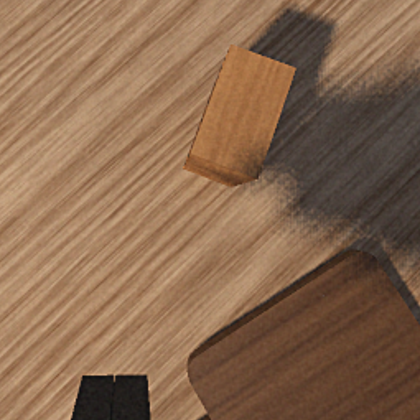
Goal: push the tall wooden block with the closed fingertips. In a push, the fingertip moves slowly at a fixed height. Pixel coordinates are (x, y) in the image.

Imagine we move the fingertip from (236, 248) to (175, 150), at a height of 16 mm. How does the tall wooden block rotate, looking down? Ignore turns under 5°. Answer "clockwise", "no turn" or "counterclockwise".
clockwise
